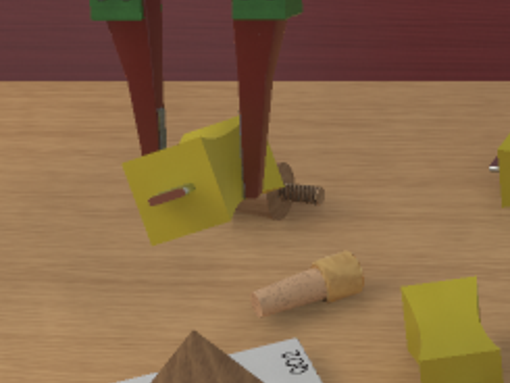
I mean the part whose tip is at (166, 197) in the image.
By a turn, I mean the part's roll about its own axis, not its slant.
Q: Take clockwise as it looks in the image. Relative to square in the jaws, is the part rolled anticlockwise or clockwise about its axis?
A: anticlockwise
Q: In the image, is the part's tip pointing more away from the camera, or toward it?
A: toward
